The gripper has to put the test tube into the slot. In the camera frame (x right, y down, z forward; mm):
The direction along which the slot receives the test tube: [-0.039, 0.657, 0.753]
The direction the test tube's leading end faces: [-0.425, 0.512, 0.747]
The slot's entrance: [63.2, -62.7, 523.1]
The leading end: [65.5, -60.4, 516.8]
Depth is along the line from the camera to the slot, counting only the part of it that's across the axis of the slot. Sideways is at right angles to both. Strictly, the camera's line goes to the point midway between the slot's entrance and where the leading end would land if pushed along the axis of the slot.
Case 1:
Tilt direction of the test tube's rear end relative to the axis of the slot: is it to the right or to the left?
right
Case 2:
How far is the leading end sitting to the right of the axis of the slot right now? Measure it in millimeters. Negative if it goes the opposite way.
3.3
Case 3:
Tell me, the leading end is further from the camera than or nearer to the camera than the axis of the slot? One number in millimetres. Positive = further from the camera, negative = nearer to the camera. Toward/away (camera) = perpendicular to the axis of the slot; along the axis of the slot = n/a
-5.4
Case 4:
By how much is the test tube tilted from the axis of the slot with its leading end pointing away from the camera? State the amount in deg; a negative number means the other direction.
1.7
